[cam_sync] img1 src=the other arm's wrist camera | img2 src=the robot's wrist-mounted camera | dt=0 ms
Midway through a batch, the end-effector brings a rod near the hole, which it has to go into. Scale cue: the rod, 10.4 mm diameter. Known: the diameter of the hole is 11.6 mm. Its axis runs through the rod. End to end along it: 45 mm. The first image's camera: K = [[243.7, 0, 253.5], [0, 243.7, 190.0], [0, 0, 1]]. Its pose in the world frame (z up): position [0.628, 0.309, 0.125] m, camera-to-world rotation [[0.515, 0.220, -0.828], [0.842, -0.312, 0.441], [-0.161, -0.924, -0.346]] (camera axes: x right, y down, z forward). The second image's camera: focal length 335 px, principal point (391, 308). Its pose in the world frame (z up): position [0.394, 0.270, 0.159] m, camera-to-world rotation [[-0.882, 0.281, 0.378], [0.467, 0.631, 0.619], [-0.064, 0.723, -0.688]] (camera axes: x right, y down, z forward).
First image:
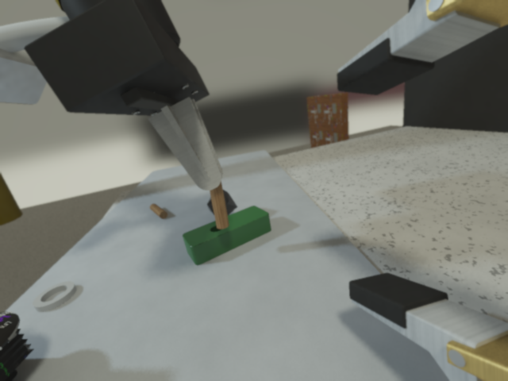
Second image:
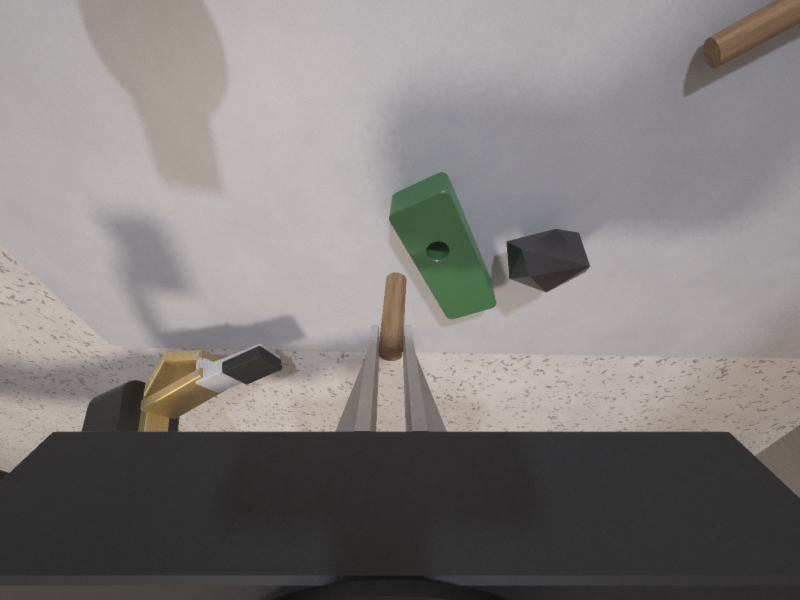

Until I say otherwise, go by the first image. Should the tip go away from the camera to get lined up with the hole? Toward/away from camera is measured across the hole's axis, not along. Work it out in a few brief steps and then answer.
The first image: tip at (222, 225), hole at (216, 228)
The second image: tip at (396, 279), hole at (437, 251)
Let g be the gap along the axis, d the offset away from the first image's camera, and s the offset to the right in the first image
s ≈ 6.0 mm
In the first image it looks 0.7 mm out along the axis: 0.89 g + 0.45 d - 0.01 s = 0.7
In the second image it looks -21.5 mm across the axis (right is positive): 1.0 d + 0.04 s = -21.5
Solving: g = 11.8 mm, d = -21.7 mm
So: Yes
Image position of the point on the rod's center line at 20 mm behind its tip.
(218, 204)
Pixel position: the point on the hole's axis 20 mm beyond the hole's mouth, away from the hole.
(211, 209)
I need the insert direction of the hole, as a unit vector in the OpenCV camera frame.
[0.16, 0.92, 0.35]
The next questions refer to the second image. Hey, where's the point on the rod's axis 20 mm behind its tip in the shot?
(393, 309)
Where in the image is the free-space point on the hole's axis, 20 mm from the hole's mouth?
(438, 277)
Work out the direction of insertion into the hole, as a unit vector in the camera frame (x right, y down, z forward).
[0.06, -0.72, 0.69]
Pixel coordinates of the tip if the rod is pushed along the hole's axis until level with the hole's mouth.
(397, 265)
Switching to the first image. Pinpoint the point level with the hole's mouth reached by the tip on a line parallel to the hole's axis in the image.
(225, 238)
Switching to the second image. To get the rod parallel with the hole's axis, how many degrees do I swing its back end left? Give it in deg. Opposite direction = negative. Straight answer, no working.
0
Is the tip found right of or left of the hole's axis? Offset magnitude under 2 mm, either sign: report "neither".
Left
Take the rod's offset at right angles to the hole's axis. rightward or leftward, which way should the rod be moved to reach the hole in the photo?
rightward
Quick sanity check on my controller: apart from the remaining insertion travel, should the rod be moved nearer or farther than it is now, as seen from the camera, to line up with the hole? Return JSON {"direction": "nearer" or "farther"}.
{"direction": "nearer"}
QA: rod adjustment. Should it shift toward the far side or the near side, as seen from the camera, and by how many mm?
Near side, 9.0 mm
